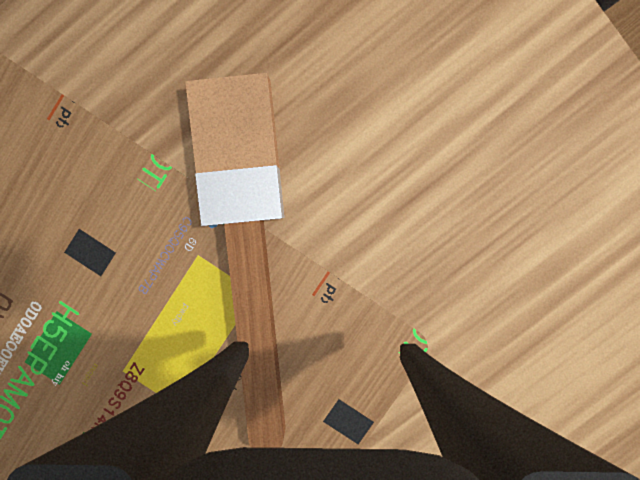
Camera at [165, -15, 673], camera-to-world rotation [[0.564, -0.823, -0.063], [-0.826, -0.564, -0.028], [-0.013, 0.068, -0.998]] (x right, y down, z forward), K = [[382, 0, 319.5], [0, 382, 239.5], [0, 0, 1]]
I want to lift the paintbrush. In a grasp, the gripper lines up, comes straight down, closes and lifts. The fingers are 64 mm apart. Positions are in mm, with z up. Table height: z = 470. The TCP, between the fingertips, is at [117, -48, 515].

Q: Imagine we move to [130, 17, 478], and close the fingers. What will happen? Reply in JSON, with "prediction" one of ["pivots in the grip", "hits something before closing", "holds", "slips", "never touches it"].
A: {"prediction": "holds"}

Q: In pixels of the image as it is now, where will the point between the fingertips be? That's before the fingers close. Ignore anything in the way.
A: [233, 235]

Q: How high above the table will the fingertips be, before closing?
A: 8 mm

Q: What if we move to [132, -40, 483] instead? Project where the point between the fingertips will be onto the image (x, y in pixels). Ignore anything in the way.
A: [326, 296]

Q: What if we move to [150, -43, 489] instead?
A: [353, 272]

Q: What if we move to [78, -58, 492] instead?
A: [296, 411]

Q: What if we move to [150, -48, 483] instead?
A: [361, 275]
